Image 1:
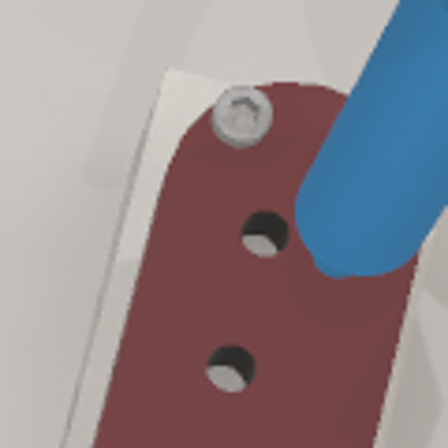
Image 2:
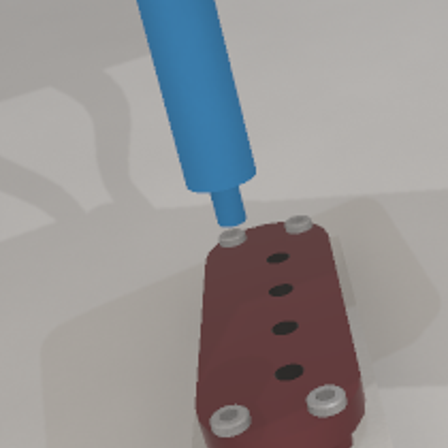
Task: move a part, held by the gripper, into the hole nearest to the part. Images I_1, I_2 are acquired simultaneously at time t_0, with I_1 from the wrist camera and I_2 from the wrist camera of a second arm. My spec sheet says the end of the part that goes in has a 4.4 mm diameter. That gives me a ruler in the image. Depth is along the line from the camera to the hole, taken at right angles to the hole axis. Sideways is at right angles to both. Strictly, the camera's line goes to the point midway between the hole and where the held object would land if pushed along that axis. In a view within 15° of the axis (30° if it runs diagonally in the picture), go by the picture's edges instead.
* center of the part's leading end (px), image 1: [337, 254]
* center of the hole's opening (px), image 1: [231, 368]
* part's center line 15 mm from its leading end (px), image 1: [392, 162]
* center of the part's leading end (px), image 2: [232, 221]
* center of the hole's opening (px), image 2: [284, 327]
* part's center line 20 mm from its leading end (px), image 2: [199, 91]
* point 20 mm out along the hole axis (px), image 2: [258, 216]
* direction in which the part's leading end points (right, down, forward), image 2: [0.17, 0.86, 0.49]
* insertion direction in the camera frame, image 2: [0.17, 0.86, 0.49]
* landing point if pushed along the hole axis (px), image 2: [262, 339]
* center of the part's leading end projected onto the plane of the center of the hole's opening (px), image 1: [276, 357]
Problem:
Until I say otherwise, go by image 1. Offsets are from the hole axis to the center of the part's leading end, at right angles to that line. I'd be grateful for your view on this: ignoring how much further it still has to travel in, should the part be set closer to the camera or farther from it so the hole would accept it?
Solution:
closer
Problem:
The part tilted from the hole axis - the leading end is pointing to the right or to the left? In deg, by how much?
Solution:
0°
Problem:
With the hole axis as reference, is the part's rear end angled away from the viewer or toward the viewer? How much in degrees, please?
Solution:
0°
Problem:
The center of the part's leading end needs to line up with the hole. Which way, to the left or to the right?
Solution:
left
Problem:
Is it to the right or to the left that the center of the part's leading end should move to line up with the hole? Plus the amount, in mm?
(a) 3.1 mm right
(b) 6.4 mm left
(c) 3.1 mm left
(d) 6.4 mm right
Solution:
c
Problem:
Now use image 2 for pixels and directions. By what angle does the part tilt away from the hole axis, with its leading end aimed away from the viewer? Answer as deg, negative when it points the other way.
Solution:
0
